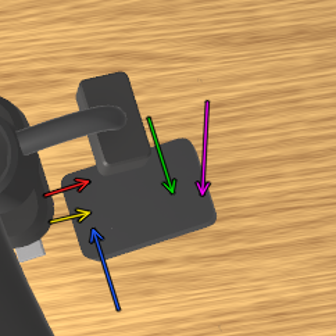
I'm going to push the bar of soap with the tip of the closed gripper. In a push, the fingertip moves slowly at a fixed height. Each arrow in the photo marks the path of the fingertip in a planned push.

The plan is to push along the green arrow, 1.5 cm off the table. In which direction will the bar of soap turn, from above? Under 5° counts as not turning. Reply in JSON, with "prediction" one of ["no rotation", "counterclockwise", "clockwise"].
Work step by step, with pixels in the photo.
The push goes from (148, 118) to (172, 192).
In the photo, it goes mostly down.
The center of mass is at (140, 200).
The push's line passes right of the center of mass.
Pushing down, right of the center of mass, turns it clockwise.
Answer: {"prediction": "clockwise"}
